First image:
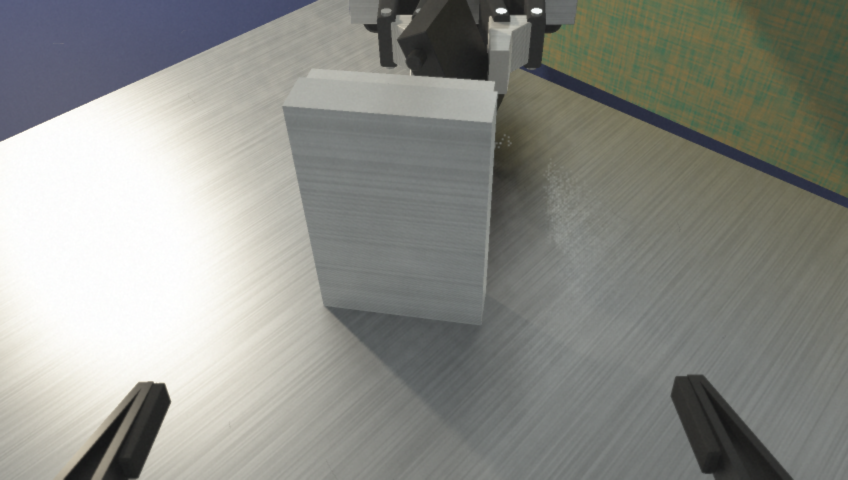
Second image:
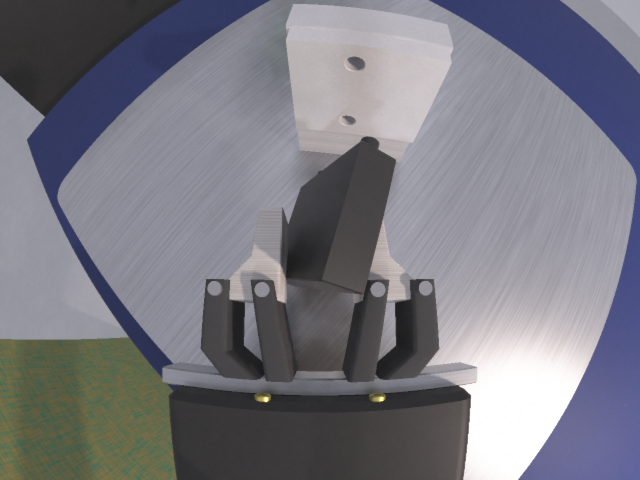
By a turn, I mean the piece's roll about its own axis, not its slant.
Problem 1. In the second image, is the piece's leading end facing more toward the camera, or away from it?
away
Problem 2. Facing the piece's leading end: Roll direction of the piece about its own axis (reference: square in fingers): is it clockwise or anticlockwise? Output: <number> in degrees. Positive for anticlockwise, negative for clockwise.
24.1
